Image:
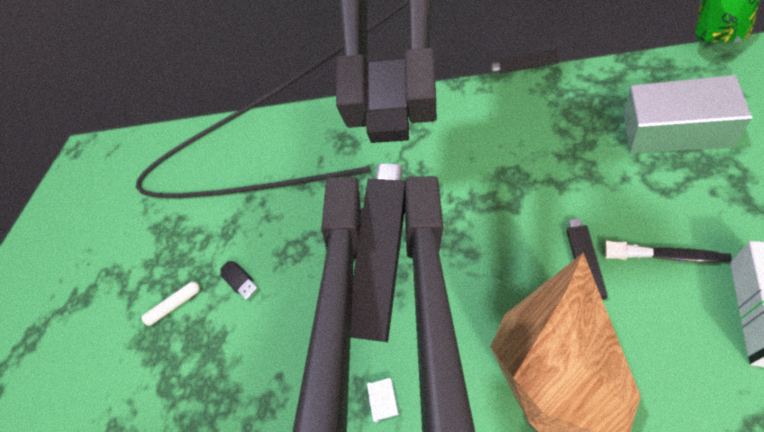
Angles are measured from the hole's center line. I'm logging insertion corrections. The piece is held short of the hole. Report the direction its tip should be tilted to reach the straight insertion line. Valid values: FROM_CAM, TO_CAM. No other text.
TO_CAM

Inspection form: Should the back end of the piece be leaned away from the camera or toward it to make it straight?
The back end should be leaned 5° away from the camera.

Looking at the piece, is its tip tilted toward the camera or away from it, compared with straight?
away

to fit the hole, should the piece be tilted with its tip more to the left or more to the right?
left

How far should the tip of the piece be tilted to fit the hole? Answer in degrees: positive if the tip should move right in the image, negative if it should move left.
-8°

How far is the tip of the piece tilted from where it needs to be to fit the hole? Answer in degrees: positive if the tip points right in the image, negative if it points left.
+8°

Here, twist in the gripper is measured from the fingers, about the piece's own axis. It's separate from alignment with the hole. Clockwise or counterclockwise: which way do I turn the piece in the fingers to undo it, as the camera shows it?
clockwise

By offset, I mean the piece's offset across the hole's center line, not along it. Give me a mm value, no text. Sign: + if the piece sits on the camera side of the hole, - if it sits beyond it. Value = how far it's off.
3
